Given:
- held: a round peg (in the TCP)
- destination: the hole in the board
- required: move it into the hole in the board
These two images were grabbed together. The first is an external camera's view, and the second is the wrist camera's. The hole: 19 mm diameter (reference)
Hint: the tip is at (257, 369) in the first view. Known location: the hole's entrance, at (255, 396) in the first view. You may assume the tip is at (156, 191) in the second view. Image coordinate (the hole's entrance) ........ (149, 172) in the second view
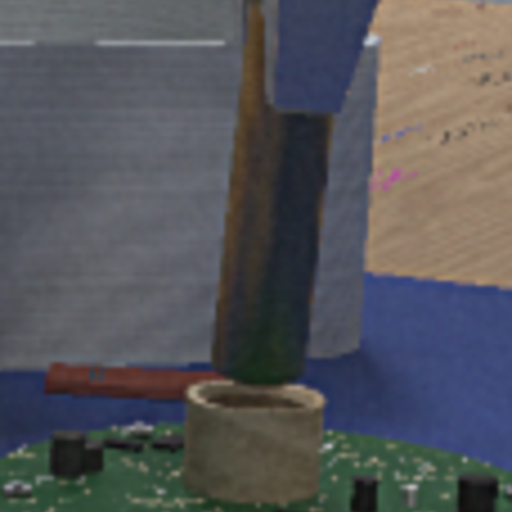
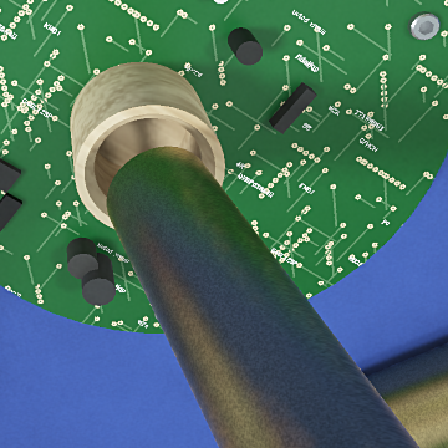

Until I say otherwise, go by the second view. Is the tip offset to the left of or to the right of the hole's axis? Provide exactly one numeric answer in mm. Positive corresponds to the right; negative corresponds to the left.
0
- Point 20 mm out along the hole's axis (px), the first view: (262, 290)
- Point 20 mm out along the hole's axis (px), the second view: (170, 251)
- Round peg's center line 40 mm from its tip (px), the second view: (282, 397)
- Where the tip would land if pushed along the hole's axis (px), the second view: (151, 172)
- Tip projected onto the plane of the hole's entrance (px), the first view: (255, 396)
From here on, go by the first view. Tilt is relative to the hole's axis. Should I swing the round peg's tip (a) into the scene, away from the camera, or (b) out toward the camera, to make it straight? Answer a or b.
b
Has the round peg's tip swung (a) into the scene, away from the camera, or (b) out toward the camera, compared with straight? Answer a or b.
a
